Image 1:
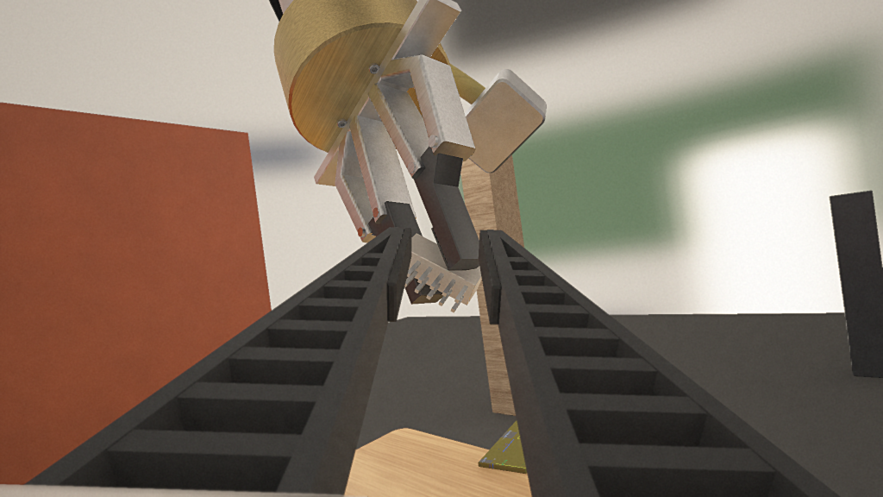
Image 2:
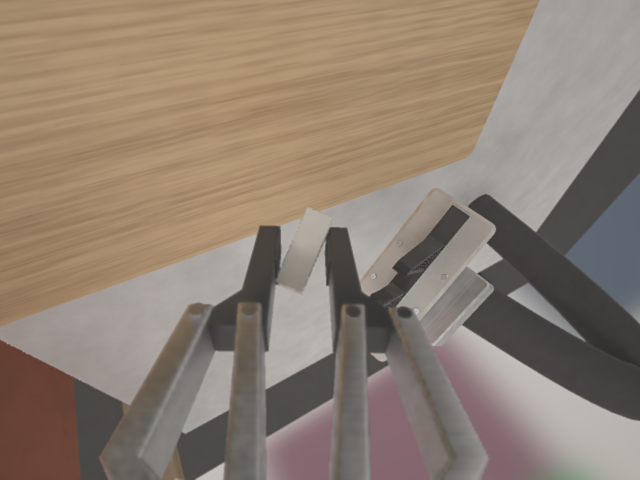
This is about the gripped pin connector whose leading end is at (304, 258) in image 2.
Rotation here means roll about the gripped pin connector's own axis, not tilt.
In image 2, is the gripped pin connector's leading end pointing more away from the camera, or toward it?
away

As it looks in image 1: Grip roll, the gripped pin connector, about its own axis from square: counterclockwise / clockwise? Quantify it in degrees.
counterclockwise, 21°
